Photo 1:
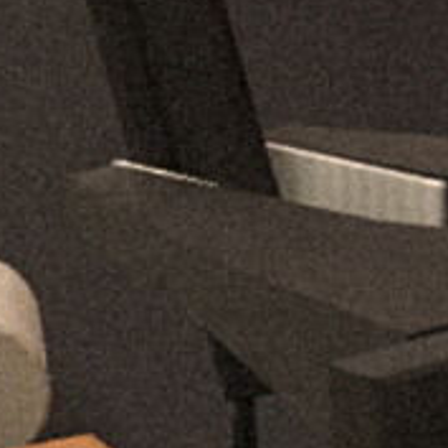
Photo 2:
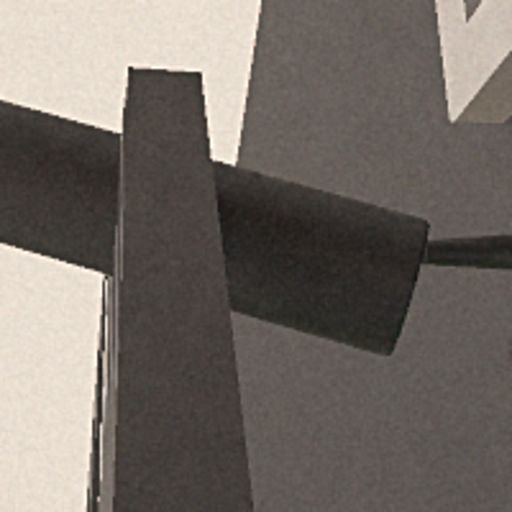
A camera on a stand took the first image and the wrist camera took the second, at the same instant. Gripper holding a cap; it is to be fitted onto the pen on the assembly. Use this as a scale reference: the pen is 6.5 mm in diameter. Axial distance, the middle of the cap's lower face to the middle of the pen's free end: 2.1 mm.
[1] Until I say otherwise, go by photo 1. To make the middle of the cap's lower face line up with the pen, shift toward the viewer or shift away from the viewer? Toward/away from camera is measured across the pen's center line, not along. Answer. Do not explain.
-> Away

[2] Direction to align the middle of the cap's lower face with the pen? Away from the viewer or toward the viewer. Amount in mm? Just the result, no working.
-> Away, 2.4 mm

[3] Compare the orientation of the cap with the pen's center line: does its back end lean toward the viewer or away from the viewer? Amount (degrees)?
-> Away, 15 degrees

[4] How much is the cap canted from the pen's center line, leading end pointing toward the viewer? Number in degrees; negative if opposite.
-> 15

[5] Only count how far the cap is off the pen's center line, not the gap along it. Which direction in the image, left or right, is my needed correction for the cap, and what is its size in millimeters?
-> Left, 3.2 mm

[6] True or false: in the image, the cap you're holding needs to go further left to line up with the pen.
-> True

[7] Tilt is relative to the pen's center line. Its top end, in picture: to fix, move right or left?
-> right
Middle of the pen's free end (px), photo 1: (244, 397)
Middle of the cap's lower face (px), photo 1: (277, 386)
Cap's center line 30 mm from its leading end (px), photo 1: (192, 91)
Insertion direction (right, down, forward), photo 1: [0.03, 0.96, 0.26]
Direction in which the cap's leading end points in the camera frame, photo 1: [0.27, 0.96, -0.03]
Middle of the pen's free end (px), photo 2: (423, 252)
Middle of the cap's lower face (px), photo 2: (409, 289)
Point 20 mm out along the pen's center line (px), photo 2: (171, 253)
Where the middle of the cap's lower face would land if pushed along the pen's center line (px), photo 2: (435, 289)
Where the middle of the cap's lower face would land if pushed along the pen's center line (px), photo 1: (277, 406)

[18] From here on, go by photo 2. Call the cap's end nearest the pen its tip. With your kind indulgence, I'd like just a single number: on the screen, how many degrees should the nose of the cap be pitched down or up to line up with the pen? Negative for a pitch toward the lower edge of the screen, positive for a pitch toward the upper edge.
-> +17°

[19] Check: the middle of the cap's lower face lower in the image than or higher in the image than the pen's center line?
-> Lower

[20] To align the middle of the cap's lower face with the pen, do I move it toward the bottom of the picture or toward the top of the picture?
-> Up
